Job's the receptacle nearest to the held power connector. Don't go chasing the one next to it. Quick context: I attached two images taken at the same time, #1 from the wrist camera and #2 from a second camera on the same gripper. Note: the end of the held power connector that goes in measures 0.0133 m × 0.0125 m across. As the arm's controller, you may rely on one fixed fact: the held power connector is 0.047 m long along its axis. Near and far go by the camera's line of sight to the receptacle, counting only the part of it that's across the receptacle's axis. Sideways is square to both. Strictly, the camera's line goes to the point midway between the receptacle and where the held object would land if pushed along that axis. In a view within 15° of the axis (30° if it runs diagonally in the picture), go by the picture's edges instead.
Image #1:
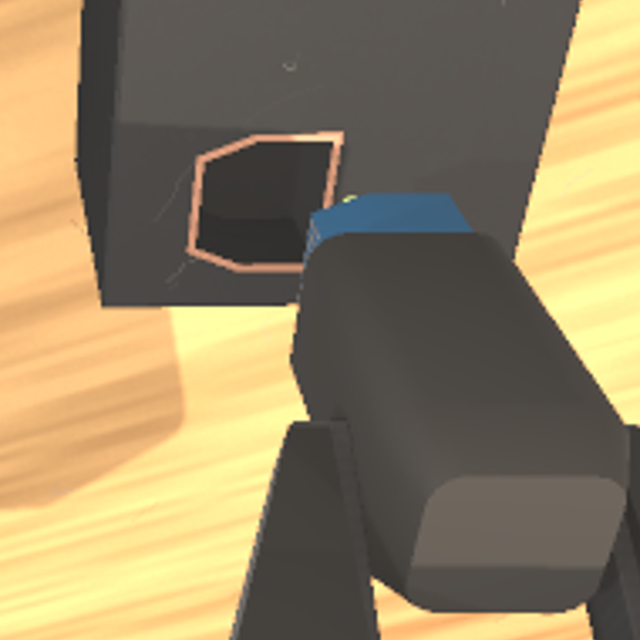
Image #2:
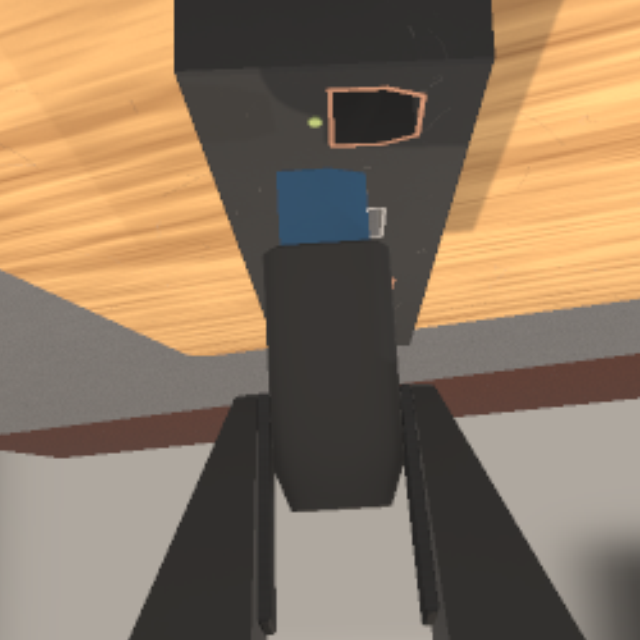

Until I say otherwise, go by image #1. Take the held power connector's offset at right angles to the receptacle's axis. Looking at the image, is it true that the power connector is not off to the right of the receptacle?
No

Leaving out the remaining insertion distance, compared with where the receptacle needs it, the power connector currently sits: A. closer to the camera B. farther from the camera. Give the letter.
B

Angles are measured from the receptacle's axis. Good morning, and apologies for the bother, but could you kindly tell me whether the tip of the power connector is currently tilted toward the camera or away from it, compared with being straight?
Away
